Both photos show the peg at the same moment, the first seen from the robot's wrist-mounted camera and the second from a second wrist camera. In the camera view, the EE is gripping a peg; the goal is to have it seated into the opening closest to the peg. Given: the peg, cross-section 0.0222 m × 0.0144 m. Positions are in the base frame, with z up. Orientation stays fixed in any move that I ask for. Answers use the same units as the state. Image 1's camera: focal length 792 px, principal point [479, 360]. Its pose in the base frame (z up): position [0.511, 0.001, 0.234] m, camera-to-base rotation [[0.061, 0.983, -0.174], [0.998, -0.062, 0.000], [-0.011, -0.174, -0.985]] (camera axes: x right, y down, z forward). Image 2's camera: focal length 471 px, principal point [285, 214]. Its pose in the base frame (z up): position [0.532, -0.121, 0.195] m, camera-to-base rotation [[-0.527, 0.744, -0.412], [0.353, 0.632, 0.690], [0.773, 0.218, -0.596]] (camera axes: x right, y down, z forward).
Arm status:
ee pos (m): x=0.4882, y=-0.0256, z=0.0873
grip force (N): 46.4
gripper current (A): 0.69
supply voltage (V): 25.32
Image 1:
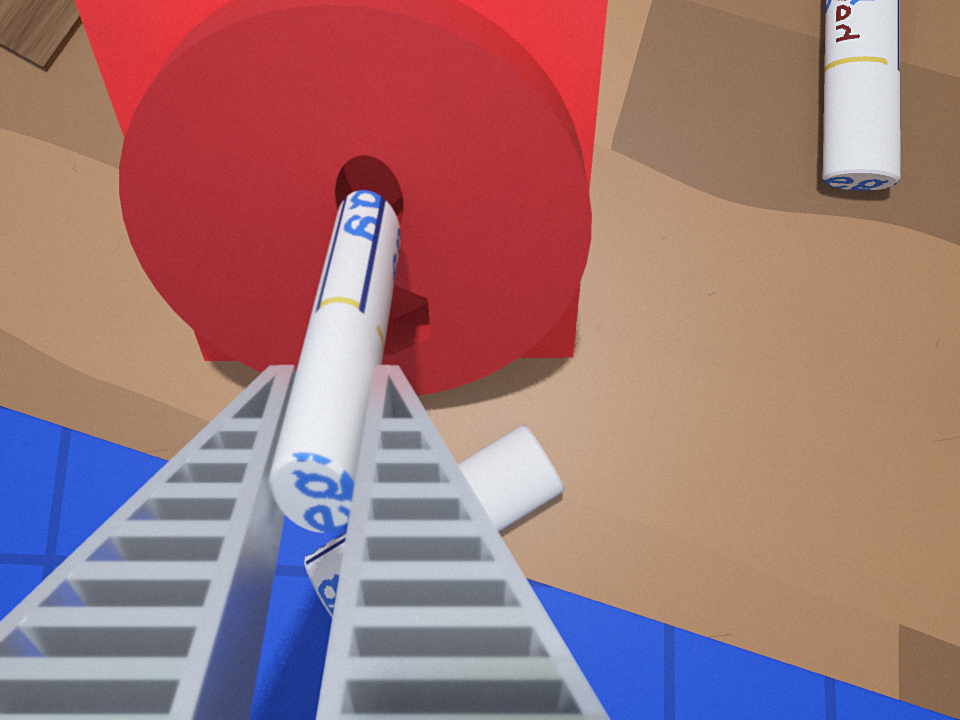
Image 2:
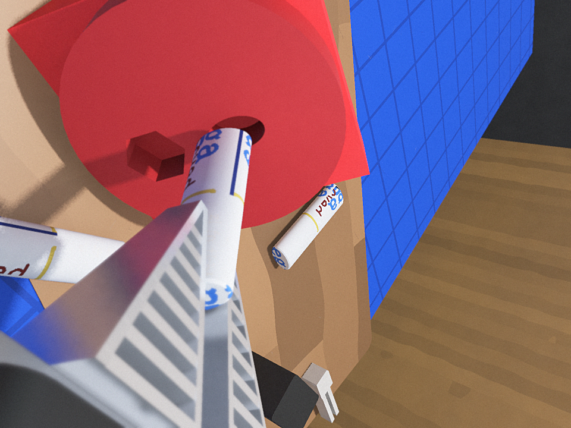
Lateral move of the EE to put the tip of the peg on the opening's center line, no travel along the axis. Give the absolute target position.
x=0.4855, y=-0.0253, z=0.0912
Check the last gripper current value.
0.69 A
